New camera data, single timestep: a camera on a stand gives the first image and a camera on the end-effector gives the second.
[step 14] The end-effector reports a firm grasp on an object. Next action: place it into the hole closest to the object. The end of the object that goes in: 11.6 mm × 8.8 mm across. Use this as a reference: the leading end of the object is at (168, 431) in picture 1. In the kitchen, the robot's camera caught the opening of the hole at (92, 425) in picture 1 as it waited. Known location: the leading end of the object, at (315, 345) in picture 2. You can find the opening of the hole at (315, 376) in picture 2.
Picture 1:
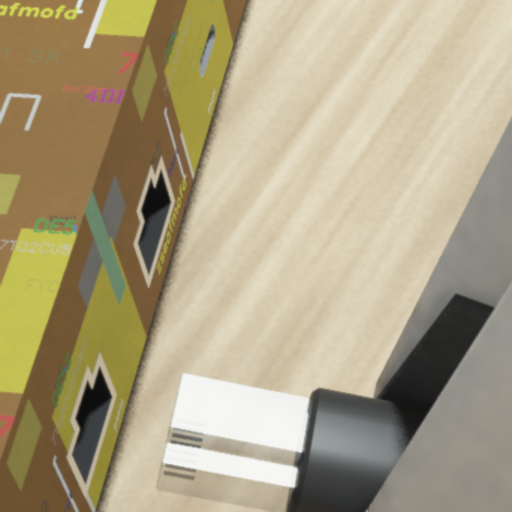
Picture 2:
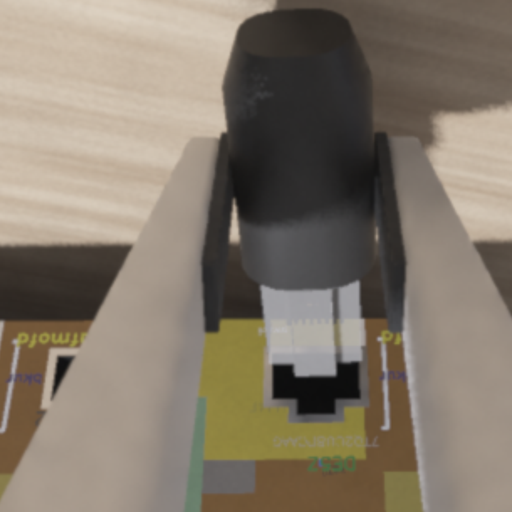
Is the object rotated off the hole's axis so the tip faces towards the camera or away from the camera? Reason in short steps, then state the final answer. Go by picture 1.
If it were straight, the object would be seen about 74° from end-on
It's seen about 90° from end-on
Its tail end leans 90 - 74 = 16° away from the camera, so its tip points towards the camera
=> towards
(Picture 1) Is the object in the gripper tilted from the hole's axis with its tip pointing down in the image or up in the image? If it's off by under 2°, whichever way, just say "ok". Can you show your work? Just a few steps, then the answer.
Tip at (168, 431)
20 mm back along its center line: (341, 464)
If it were straight, that would be at (342, 445)
The difference has a component of 19.7 px down in the image
At about 8.92 px/mm, that's 19.7 / 8.92 = 2.2 mm
Its tail end leans asin(2.2 / 20) = 6° that way, so its tip points up in the image
=> up
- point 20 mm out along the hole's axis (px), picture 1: (265, 439)
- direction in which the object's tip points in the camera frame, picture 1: [-0.96, -0.21, -0.17]
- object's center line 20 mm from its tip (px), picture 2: (306, 222)
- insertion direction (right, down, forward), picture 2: [0.01, 0.60, 0.80]
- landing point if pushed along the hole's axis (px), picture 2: (315, 376)
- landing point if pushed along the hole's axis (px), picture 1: (92, 424)
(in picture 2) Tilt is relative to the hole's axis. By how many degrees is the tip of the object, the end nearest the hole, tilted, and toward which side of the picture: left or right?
2° to the right
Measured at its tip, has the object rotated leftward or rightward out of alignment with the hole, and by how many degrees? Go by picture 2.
Rightward, 2°
